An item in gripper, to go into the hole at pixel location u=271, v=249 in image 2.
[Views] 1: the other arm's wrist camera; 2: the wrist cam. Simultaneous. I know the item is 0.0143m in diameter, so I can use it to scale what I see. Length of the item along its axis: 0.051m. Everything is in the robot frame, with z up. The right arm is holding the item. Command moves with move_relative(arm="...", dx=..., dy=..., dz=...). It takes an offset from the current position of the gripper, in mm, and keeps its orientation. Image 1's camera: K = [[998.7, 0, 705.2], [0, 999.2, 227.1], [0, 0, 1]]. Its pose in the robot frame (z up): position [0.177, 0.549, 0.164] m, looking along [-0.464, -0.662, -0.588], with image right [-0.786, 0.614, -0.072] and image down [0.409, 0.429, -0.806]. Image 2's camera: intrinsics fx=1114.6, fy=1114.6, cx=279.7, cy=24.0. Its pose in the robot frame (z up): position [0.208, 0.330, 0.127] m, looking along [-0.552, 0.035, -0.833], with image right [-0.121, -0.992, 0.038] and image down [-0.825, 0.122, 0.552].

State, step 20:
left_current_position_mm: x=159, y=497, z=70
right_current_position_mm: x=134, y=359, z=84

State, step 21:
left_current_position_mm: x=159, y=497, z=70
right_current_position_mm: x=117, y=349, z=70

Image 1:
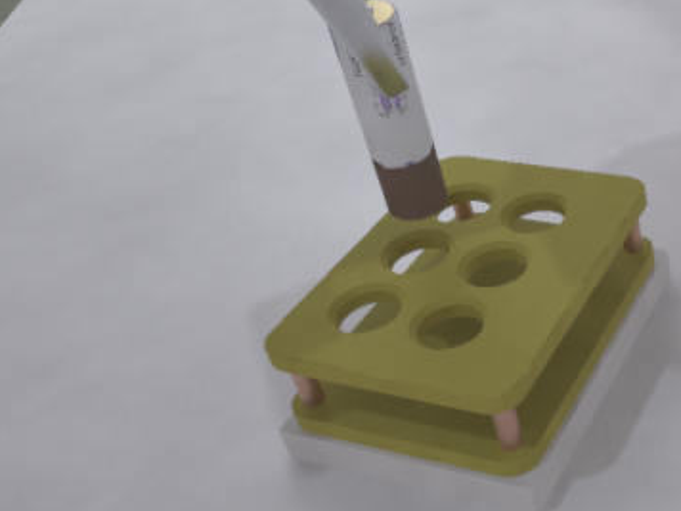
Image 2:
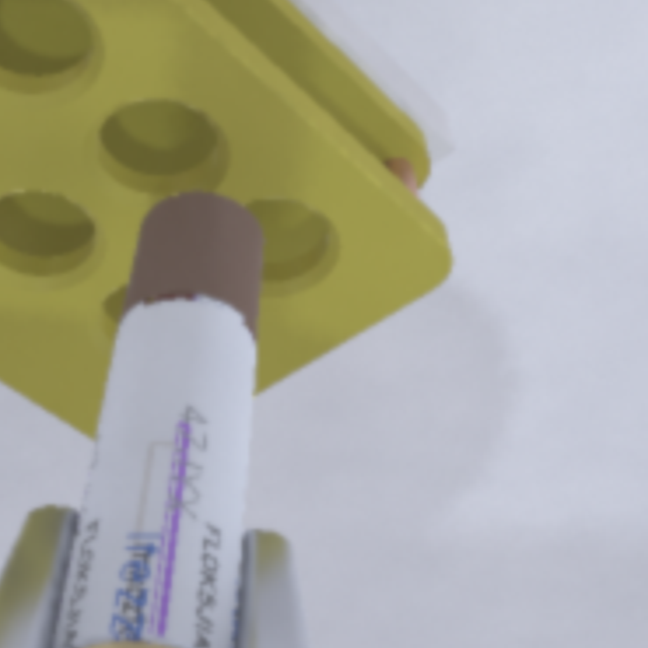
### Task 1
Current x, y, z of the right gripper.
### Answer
x=117, y=349, z=70

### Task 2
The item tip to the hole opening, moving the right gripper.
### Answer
move_relative(arm="right", dx=-13, dy=-7, dz=-9)
